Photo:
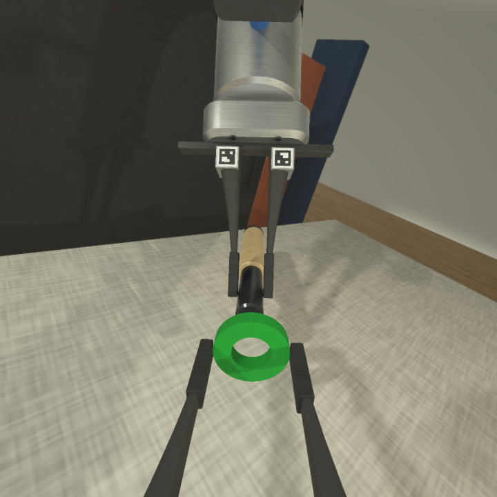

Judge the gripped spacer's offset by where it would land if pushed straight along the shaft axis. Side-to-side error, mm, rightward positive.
2.1 mm
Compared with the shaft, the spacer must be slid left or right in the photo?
Left
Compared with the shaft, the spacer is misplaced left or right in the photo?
Right
